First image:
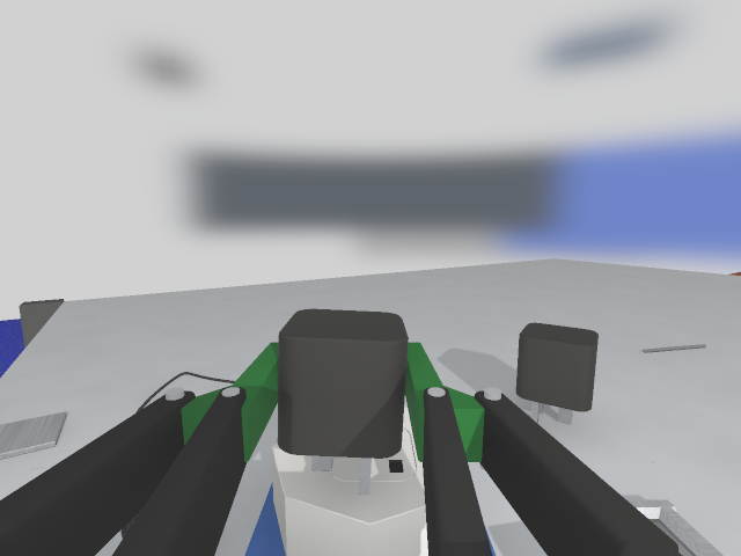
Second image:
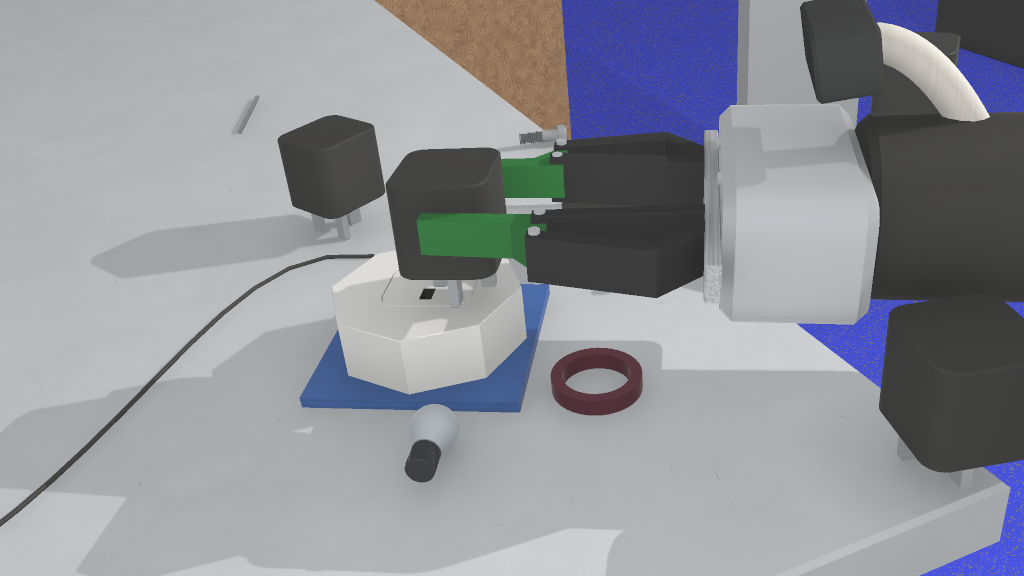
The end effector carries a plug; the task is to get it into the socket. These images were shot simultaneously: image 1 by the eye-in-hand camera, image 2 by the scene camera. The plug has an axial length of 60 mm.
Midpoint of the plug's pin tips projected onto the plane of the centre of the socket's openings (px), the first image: [340, 475]
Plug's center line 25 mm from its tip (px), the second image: [454, 243]
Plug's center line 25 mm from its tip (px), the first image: [343, 410]
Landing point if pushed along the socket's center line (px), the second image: [461, 300]
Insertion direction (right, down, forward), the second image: [0.10, 0.86, 0.50]
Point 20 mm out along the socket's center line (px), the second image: [425, 246]
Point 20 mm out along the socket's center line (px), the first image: [372, 407]
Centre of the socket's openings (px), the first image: [372, 450]
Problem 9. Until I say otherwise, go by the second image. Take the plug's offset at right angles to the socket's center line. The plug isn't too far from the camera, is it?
No, it isn't.
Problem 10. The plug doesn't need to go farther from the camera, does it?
Yes, it does.
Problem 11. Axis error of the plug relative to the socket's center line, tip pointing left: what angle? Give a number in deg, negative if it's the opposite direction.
+1
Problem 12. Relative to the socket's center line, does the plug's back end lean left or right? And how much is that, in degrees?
1 degree right
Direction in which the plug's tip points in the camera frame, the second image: [0.09, 0.88, 0.46]
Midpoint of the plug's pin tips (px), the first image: [340, 469]
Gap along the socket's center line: 2.6 mm
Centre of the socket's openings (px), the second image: [431, 285]
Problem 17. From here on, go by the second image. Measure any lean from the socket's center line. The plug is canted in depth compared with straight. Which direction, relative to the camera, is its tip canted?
Toward the camera
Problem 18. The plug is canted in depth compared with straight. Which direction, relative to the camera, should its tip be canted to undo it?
Away from the camera
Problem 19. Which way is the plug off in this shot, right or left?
It's off to the right.
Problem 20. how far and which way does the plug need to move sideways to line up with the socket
12.4 mm left
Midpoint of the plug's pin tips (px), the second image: [461, 295]
